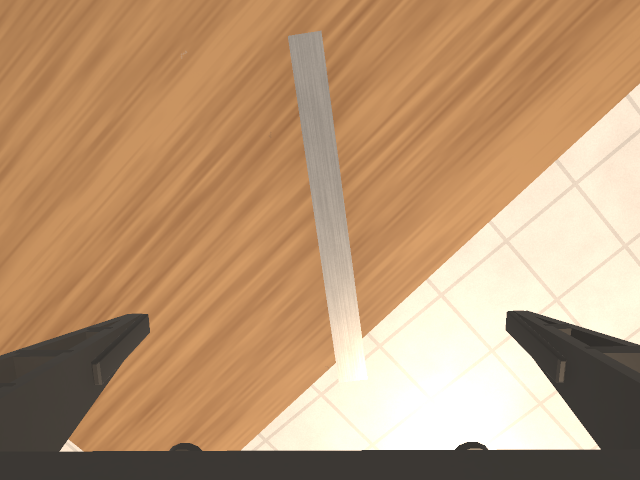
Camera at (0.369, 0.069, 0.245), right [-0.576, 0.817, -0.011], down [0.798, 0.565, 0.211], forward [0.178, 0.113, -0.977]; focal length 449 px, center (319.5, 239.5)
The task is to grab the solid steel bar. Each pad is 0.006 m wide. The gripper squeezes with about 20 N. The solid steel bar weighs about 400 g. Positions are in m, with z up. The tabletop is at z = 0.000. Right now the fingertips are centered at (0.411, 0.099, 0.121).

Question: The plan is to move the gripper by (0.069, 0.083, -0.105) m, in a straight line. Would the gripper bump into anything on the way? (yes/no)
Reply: no

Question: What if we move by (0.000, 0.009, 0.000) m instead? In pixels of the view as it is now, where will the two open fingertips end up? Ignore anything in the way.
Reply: (175, 338) and (528, 336)

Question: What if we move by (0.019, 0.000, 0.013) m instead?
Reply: (97, 392) and (480, 390)
